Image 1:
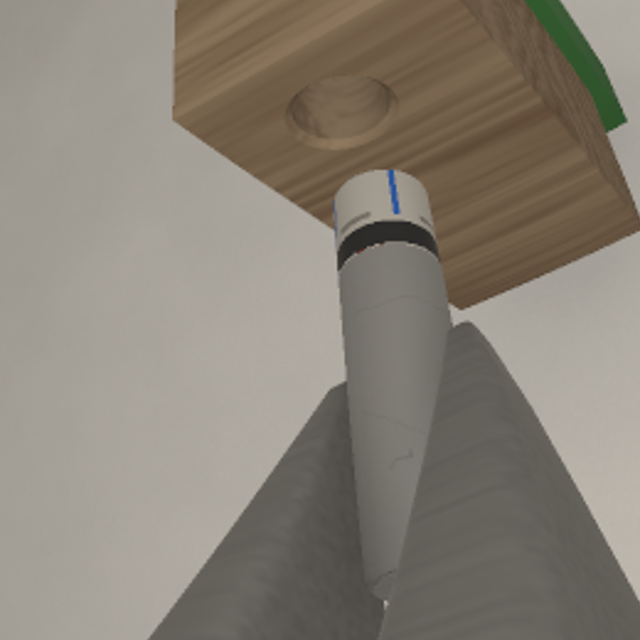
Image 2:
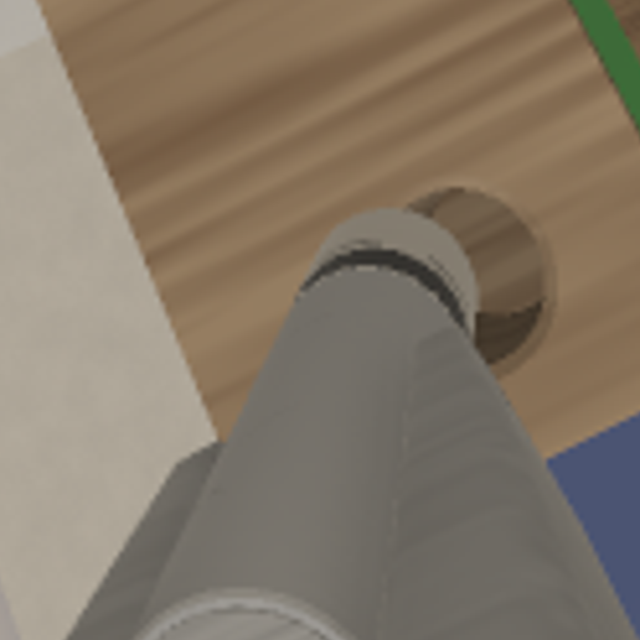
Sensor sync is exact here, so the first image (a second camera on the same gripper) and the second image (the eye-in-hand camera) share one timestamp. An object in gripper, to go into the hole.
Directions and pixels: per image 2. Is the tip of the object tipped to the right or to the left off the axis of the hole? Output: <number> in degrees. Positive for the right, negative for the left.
-2
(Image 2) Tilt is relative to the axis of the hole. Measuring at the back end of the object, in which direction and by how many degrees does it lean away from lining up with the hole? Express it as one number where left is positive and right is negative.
-2°
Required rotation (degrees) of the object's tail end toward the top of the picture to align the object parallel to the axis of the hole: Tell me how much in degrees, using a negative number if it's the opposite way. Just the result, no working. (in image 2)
13
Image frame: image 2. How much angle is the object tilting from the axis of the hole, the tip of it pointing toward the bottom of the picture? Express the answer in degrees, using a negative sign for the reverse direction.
-13
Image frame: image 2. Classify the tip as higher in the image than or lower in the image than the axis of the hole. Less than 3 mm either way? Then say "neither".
neither
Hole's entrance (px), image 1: (342, 114)
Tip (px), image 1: (380, 202)
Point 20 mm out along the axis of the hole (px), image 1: (366, 259)
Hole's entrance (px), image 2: (457, 279)
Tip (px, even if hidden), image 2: (392, 292)
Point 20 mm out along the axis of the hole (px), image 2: (418, 317)
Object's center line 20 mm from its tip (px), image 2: (348, 435)
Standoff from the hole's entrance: 0.0129 m
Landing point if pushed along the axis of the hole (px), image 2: (421, 270)
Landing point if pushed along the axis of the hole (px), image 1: (364, 113)
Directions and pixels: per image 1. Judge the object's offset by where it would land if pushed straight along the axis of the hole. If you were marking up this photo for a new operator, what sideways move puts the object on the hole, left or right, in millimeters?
Left, 2.6 mm
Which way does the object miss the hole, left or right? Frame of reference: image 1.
right
